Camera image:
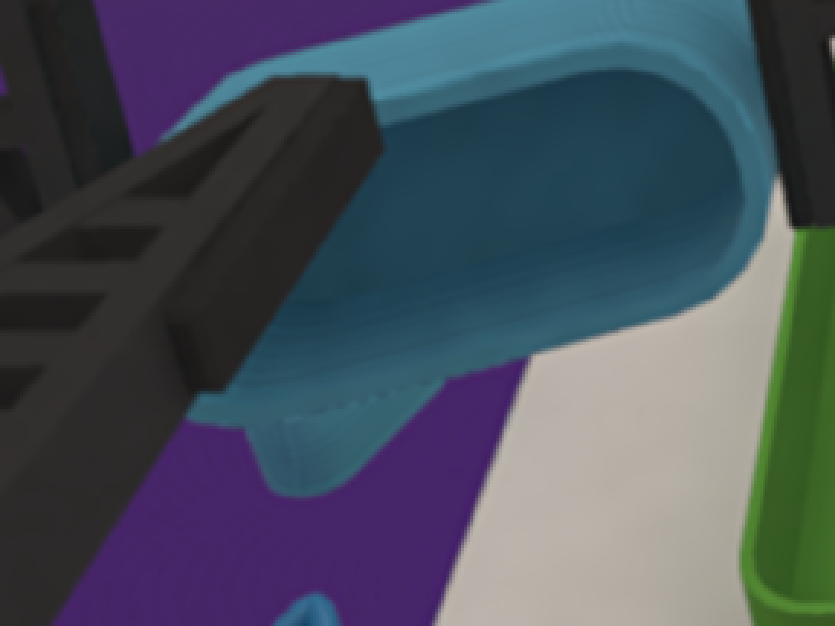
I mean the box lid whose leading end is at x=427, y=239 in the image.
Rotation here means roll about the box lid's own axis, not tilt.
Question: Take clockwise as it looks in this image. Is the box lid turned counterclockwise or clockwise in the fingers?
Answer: Counterclockwise
